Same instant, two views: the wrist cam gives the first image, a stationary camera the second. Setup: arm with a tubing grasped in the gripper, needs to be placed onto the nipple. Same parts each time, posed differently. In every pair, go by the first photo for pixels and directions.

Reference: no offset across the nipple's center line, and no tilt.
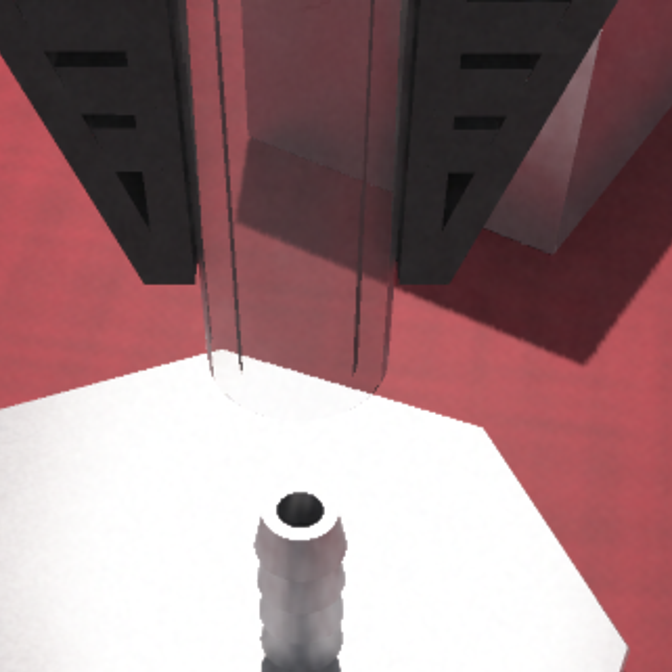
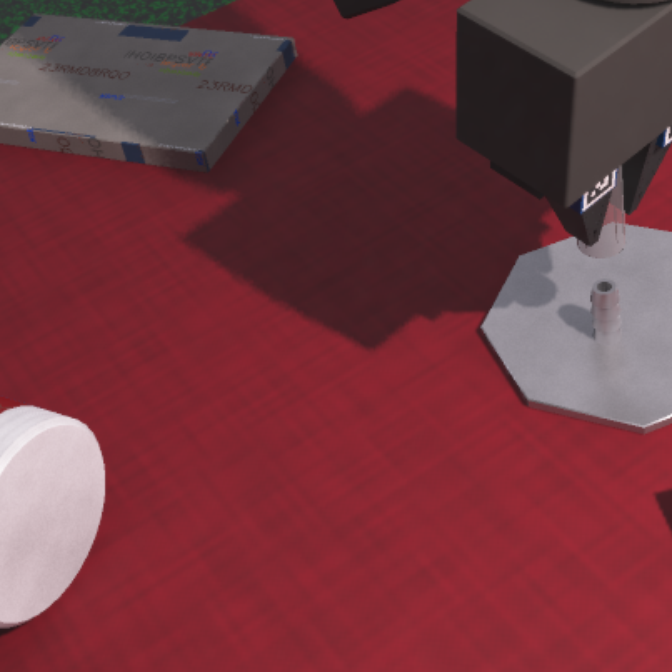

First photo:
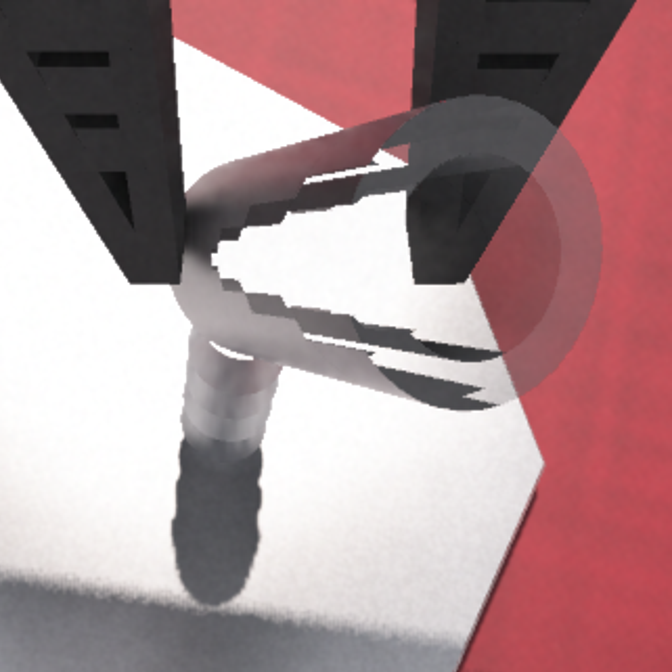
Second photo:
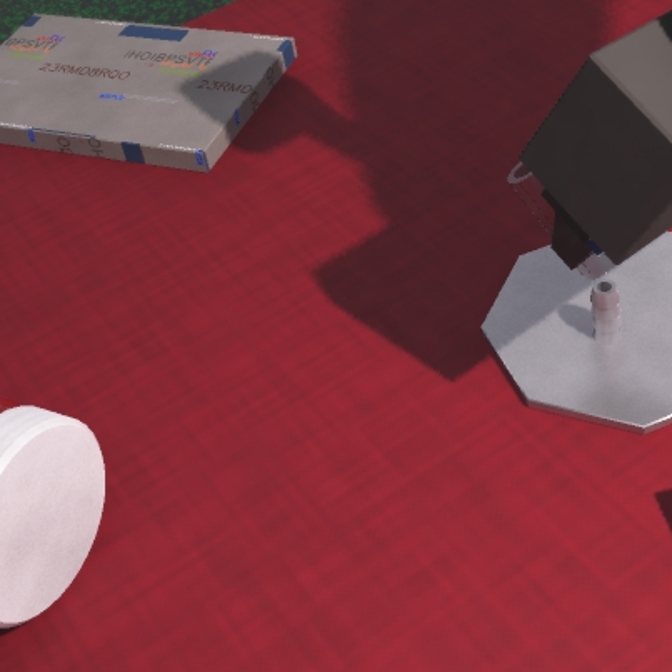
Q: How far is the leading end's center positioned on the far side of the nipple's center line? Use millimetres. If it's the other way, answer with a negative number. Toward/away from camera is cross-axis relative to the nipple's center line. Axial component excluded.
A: 0

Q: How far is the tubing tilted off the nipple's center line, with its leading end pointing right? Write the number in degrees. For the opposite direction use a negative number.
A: -16

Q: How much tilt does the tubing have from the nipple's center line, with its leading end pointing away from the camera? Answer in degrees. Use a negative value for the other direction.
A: +29

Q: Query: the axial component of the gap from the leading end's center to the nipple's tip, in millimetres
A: 11 mm

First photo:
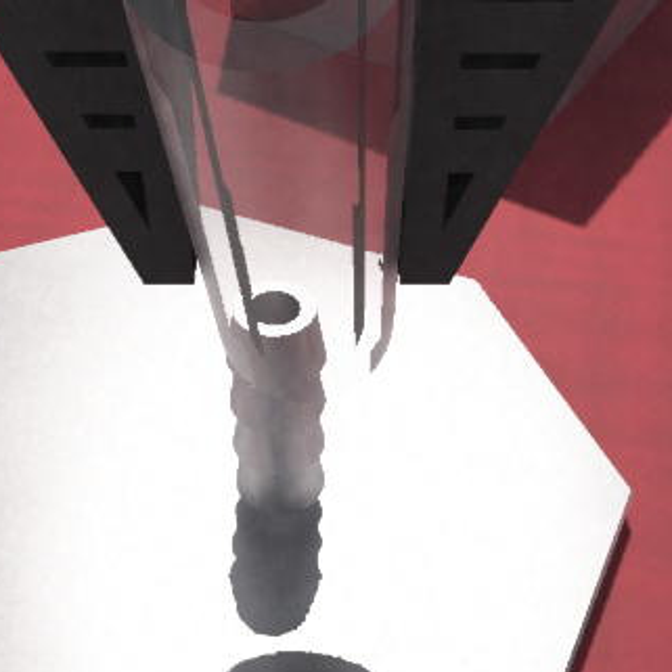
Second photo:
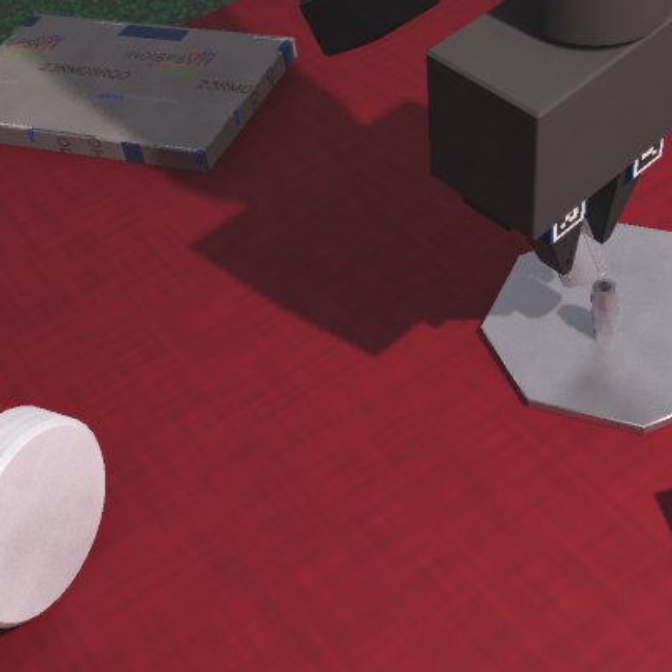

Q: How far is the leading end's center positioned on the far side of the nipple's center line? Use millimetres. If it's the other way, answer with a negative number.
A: -6

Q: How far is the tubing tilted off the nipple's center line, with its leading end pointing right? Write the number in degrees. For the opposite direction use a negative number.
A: +3

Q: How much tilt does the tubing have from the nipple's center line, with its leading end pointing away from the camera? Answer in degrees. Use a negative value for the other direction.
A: +27

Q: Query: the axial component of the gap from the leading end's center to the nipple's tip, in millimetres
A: 4 mm

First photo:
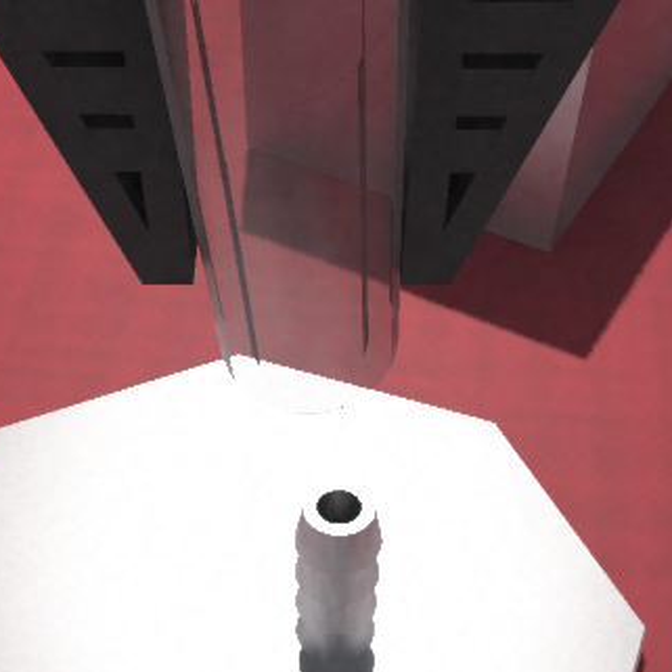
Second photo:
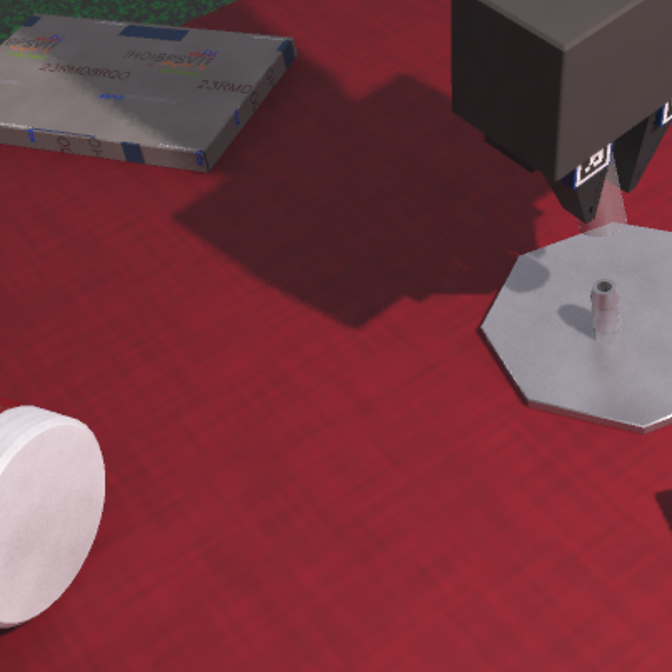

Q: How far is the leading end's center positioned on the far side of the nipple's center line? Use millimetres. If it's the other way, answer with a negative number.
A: -2

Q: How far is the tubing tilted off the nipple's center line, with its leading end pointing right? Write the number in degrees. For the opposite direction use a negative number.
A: +3

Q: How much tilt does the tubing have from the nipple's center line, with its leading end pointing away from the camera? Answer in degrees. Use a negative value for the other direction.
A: +14

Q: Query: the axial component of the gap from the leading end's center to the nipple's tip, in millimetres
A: 25 mm

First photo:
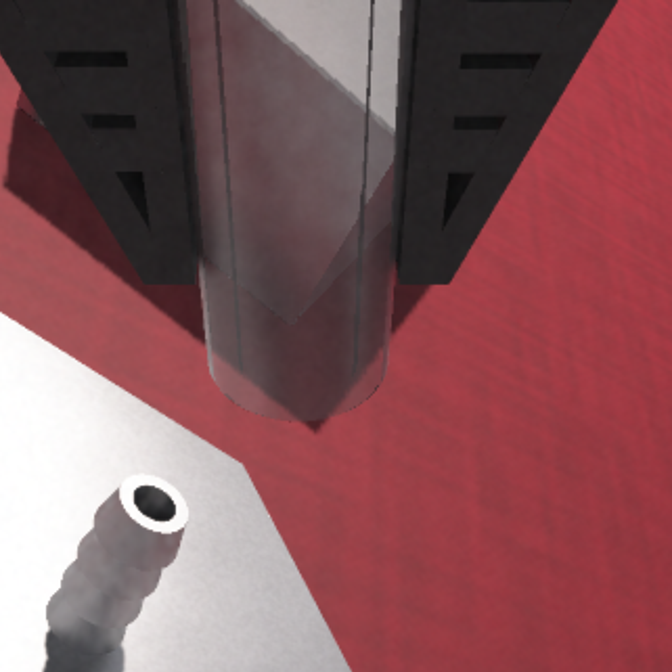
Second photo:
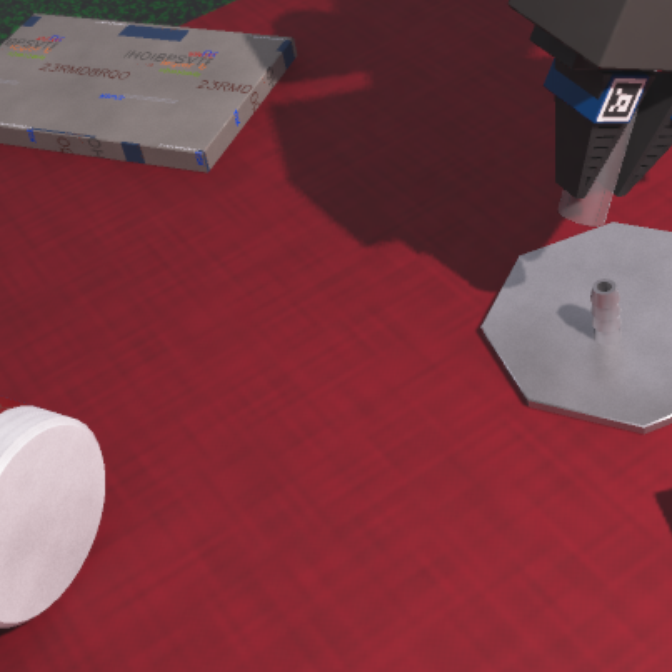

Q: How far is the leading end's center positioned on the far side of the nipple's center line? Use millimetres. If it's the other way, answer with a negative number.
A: -5

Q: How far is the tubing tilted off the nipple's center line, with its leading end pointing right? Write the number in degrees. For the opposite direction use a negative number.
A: +26

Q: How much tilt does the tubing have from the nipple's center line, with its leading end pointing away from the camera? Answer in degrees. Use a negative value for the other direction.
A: +13

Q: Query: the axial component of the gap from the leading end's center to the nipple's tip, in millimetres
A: 29 mm

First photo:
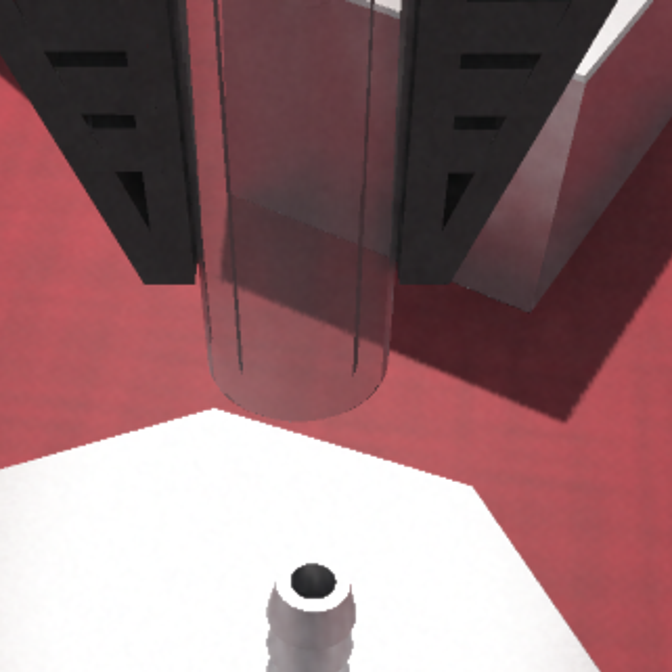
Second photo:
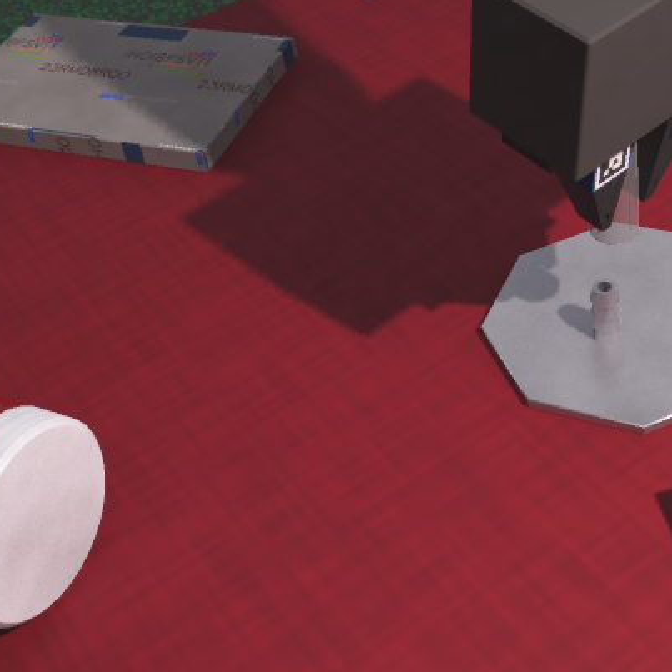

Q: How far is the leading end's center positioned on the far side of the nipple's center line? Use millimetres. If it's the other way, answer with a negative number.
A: +4

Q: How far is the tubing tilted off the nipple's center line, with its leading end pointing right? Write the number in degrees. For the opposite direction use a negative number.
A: +2

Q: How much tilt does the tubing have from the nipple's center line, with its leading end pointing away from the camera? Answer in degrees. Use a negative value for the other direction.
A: +1

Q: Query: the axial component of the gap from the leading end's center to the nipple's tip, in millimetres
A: 26 mm
